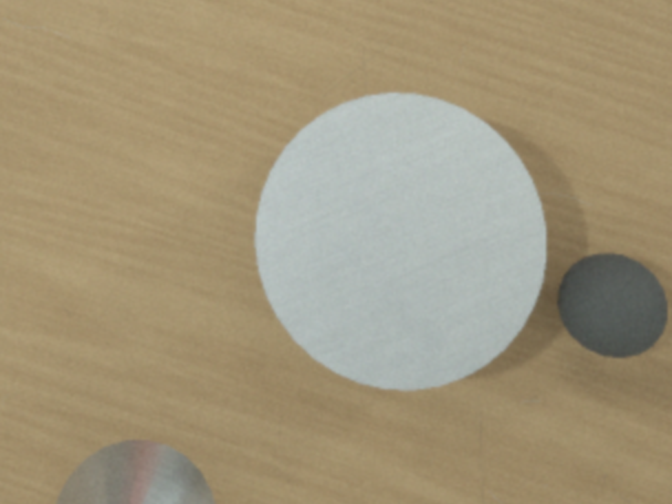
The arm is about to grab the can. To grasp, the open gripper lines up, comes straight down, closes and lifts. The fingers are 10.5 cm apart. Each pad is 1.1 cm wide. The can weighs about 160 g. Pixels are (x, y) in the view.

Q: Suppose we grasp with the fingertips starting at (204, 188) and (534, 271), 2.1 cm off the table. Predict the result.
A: It's held firmly, and lifts cleanly.
